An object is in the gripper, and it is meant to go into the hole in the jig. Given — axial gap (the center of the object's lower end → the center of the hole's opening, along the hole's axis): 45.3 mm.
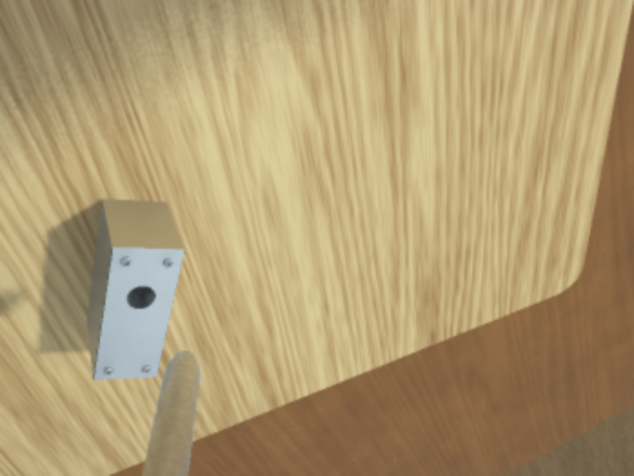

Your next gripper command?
Tilt the object's tail end 18° to the right and 8° further from the camera, pivoting on its leading end. Move the object 8.8 mm to the left and 10.1 mm further from the camera. Then push it straight in.
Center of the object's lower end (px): [185, 359]
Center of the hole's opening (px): [141, 297]
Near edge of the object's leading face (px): [183, 350]
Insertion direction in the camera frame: [-0.25, -0.53, 0.81]
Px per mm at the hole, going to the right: 2.7
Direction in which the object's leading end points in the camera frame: [0.09, -0.47, 0.88]
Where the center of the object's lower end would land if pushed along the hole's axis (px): [158, 271]
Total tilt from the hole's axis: 20°
